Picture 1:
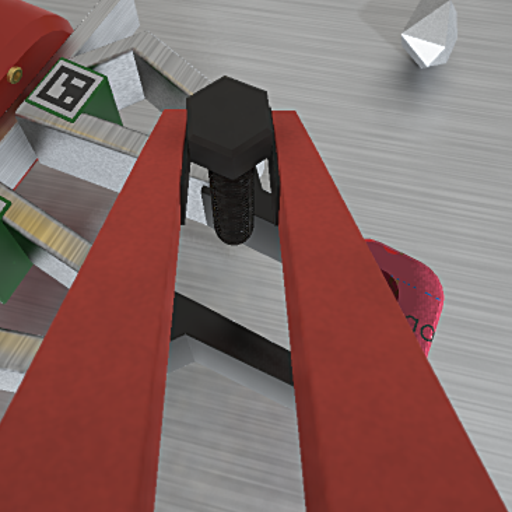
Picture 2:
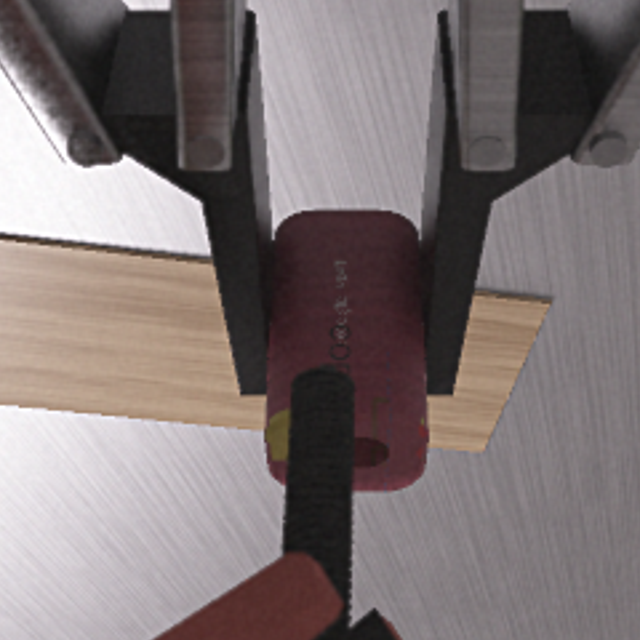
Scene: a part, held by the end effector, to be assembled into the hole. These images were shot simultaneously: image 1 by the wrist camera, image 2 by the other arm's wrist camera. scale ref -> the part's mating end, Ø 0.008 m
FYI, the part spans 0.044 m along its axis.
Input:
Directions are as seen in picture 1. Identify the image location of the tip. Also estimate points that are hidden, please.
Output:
(234, 226)

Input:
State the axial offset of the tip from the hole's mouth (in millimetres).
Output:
9 mm

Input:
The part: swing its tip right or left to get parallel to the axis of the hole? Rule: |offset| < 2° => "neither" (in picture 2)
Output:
neither

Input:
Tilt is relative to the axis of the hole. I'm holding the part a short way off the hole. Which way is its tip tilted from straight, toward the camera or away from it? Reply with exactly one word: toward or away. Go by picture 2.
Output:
away

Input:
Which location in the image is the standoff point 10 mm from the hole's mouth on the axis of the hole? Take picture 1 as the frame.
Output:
(386, 273)

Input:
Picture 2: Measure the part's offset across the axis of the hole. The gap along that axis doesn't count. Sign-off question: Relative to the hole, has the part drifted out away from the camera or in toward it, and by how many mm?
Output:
In toward the camera, 30 mm

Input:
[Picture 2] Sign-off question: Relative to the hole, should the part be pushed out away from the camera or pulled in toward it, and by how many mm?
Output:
Out away from the camera, 30 mm

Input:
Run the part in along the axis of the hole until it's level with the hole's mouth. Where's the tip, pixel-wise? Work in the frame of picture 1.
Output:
(233, 242)

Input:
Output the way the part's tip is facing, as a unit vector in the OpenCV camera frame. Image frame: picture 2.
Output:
[0.02, -0.82, 0.57]

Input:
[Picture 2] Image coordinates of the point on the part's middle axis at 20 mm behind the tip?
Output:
(317, 530)

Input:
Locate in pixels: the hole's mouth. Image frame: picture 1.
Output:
(376, 290)

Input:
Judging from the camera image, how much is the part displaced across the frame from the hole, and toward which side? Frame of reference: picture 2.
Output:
5 mm toward the left

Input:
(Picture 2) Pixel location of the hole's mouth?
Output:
(359, 453)

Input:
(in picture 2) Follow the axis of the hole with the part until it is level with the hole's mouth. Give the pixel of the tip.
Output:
(324, 328)

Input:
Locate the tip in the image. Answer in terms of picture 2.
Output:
(323, 385)

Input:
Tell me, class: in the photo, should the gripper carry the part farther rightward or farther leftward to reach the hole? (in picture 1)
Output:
It should carry it farther rightward.

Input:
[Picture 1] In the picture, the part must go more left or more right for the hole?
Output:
More right

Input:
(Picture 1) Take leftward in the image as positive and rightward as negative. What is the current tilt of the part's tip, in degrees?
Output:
-2°

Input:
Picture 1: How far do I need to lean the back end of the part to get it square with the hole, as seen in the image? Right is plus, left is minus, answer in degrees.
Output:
2°
